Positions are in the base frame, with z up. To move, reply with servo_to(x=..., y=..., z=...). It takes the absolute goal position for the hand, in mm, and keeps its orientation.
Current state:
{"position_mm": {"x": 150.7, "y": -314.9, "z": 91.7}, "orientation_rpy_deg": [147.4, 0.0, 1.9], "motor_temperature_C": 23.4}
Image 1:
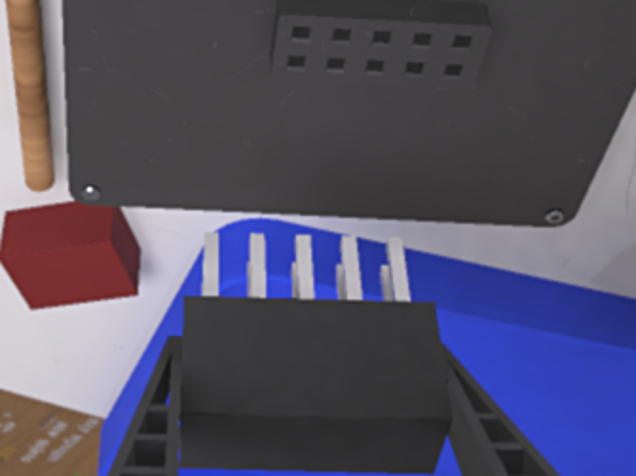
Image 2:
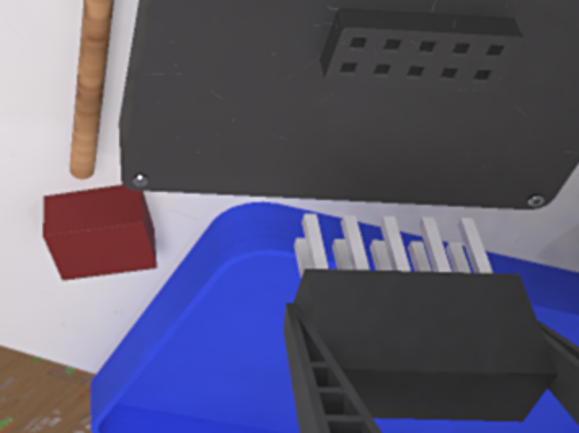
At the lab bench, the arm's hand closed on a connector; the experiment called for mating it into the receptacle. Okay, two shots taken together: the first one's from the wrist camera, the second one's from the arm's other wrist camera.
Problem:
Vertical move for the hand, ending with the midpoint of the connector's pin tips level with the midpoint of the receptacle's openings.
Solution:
servo_to(x=150.7, y=-314.9, z=46.9)
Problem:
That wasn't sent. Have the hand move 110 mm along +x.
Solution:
servo_to(x=260.7, y=-314.9, z=91.7)
